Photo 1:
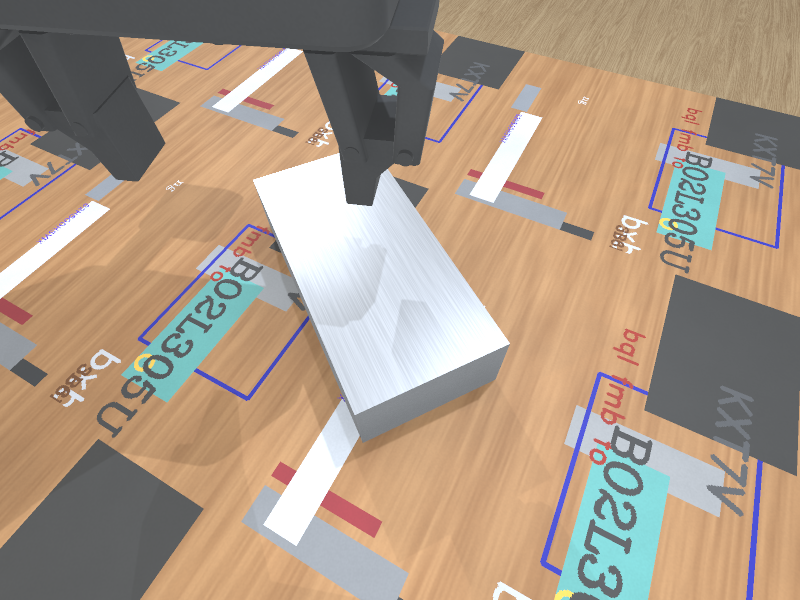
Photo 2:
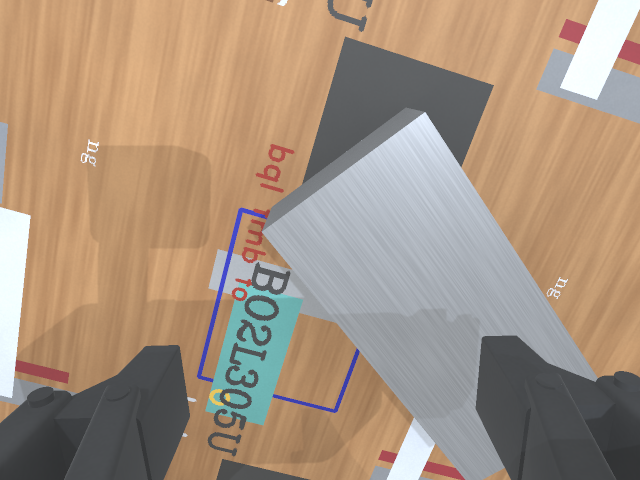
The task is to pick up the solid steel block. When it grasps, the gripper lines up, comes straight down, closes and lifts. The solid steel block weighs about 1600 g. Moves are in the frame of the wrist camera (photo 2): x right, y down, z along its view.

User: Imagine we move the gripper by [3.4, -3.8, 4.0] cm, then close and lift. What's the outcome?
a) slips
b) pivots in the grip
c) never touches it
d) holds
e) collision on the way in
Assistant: e
